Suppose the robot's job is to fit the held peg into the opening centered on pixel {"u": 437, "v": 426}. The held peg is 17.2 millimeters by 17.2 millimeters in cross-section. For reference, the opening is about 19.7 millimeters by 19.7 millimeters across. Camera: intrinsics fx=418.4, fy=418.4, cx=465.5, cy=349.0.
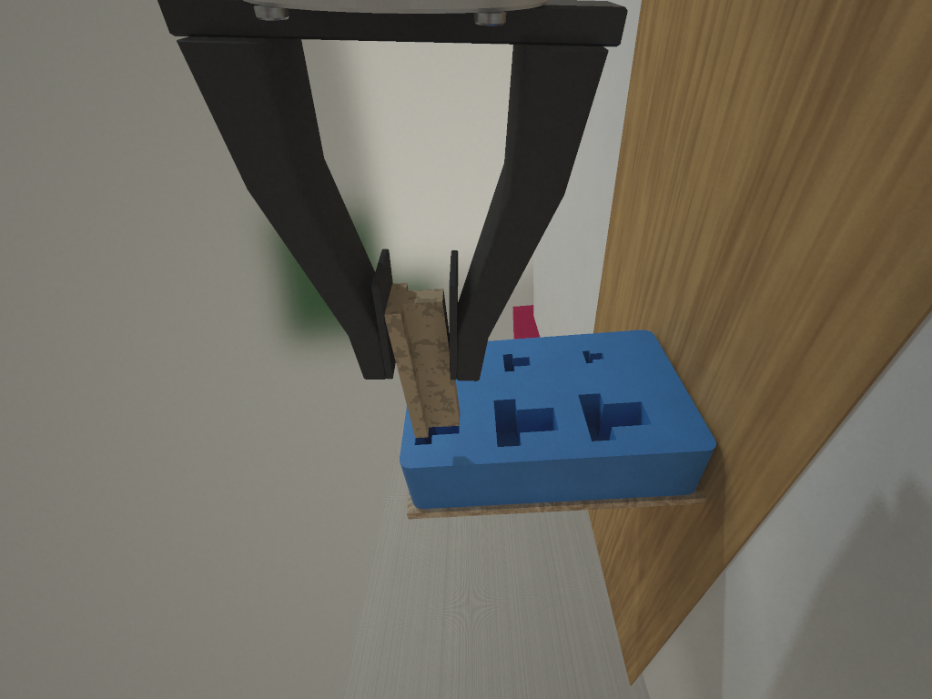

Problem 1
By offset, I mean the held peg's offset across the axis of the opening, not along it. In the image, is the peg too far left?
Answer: No

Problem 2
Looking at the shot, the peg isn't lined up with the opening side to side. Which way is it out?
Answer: Right

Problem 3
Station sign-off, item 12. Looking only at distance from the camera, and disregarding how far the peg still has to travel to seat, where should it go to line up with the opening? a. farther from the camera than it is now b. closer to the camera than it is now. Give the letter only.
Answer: a

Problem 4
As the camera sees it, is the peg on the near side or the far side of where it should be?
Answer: the near side
